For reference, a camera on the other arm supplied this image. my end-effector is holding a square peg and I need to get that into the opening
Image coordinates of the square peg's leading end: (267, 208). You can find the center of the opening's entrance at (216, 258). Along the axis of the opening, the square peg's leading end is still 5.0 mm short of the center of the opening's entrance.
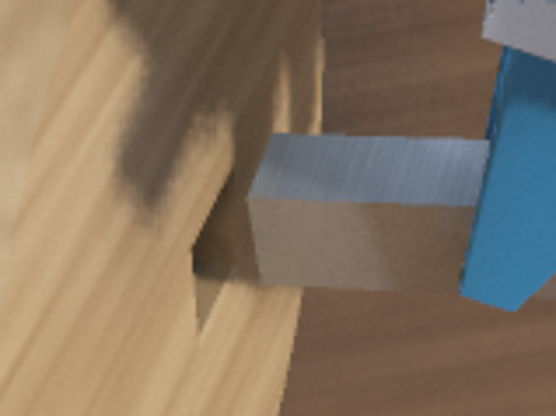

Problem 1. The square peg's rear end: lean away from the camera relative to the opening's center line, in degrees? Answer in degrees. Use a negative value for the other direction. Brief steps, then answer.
Tip at (267, 208)
20 mm back along its center line: (428, 214)
If it were straight, that would be at (426, 234)
The difference has a component of 0.5 px closer to the camera
At about 1.6 px/mm, that's 0.5 / 1.6 = 0.3 mm
Its rear end leans asin(0.3 / 20) = 1° that way, so its tip points farther from the camera
Answer: -1

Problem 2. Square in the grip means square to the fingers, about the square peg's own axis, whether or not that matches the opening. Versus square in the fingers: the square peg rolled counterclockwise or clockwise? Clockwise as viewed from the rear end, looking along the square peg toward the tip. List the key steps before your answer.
Across its tip, its midline runs from (259, 164) to (274, 250)
Square in the fingers, that would run from (258, 170) to (275, 245)
So it's rolled about 8° clockwise
Answer: clockwise

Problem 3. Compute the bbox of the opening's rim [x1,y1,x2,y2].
[193, 173, 238, 343]

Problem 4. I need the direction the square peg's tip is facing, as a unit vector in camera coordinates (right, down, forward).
[-0.95, -0.03, 0.30]

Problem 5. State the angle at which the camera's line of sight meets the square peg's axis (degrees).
75 degrees

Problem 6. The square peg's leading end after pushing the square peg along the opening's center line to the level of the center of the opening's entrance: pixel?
(228, 202)

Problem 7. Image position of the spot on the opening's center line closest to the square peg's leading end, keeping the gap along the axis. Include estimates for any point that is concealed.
(255, 264)

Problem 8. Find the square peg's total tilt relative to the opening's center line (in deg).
7 degrees
